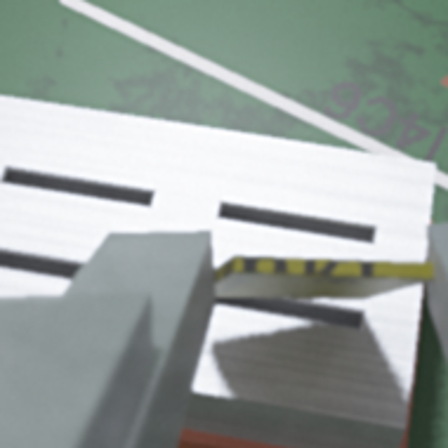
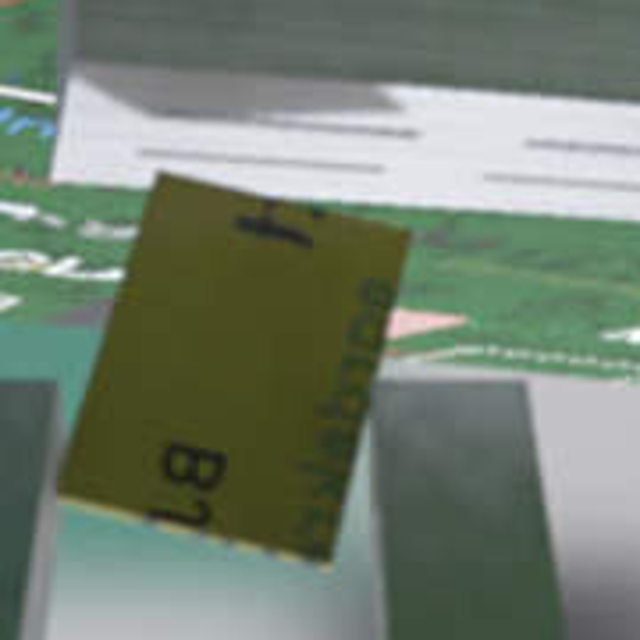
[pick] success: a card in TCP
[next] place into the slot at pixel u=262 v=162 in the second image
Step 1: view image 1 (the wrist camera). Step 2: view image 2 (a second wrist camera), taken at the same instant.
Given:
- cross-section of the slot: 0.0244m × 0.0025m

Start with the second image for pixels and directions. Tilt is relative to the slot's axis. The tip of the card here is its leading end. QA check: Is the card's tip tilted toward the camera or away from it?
The tip is tilted 15° away from the camera.
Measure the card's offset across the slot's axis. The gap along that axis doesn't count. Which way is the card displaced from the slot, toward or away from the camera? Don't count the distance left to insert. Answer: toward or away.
toward
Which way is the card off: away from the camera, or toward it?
toward
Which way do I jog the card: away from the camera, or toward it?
away
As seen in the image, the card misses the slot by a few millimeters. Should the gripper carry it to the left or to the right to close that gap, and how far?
To the left, 2.2 mm
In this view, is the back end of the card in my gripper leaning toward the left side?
Yes
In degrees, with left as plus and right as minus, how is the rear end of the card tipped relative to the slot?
+13°
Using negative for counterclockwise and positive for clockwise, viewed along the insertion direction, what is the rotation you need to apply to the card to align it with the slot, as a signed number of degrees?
+11°
